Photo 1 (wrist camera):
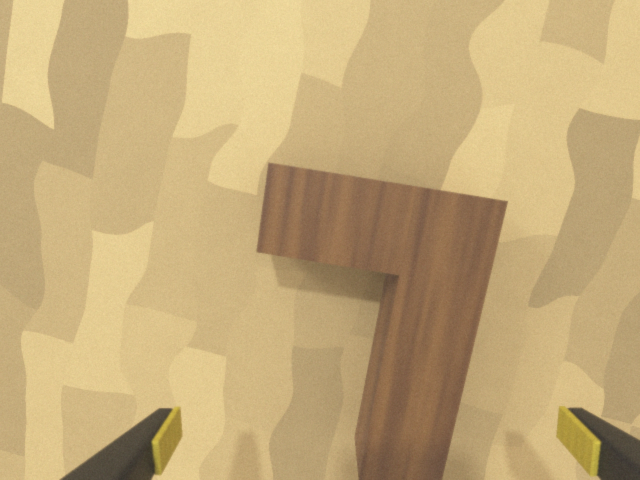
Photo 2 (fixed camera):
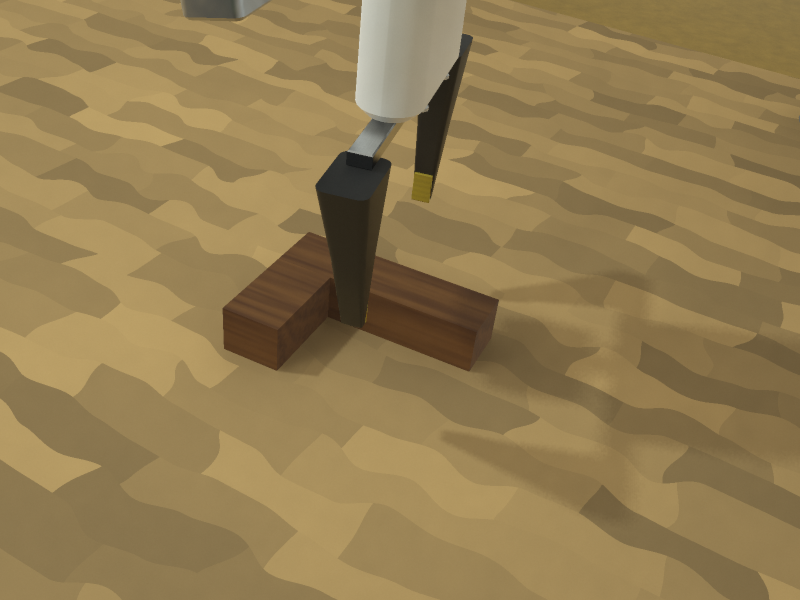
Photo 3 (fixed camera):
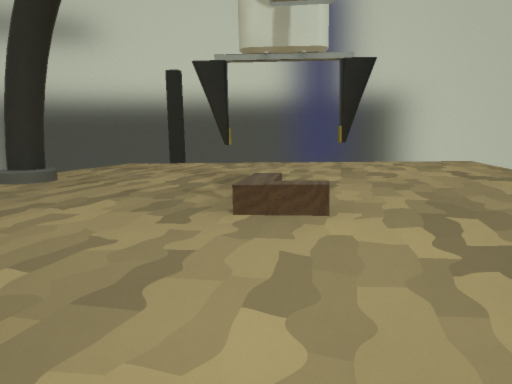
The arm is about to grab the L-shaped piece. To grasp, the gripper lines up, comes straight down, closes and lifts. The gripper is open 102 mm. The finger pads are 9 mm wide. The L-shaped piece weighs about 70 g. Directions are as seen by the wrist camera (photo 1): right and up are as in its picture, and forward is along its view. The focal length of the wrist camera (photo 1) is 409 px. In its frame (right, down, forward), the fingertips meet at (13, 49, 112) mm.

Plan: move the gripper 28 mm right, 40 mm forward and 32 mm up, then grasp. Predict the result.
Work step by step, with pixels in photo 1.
Open fingertips: (293, 288) and (569, 286)
Their height above the table: 11 mm
Way in: clear.
The fingers overlap it by 14 mm from their tips.
Width at the pads: 31 mm
Once gripped, the pads press on it about 10° from head-on.
Weight: about 70 g
Center of mass: (394, 299), 13 mm horizontally from the middle of where it's gripped
The pads can hold that.
Answer: It's held firmly, and lifts cleanly.

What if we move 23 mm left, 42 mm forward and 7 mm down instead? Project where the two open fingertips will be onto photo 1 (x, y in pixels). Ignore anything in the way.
(158, 389) and (428, 388)

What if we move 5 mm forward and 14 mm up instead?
(188, 363) and (545, 361)

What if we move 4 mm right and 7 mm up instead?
(198, 393) and (573, 393)
